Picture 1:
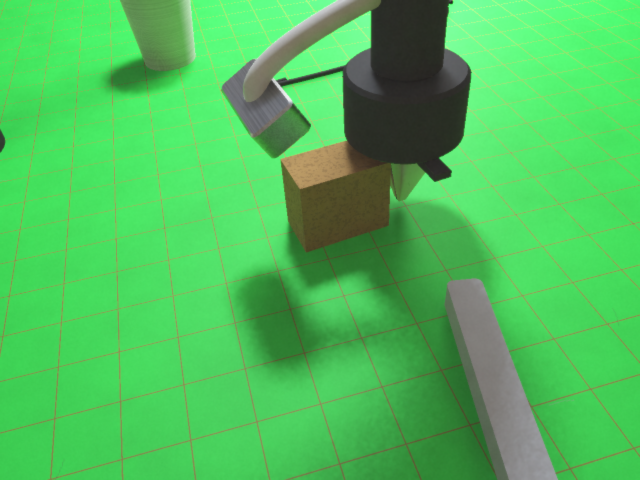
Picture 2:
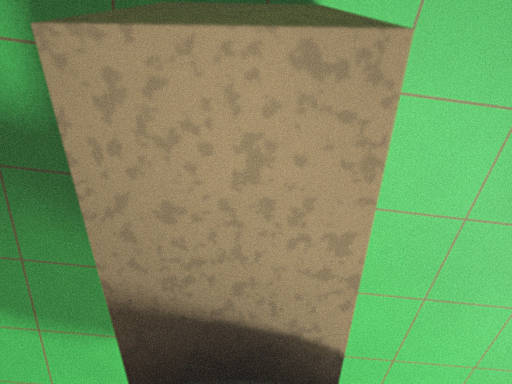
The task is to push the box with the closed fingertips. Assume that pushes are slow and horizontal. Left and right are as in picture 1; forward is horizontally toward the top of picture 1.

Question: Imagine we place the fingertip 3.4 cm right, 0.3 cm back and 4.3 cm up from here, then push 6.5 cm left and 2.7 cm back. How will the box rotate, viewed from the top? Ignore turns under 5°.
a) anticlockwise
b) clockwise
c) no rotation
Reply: b
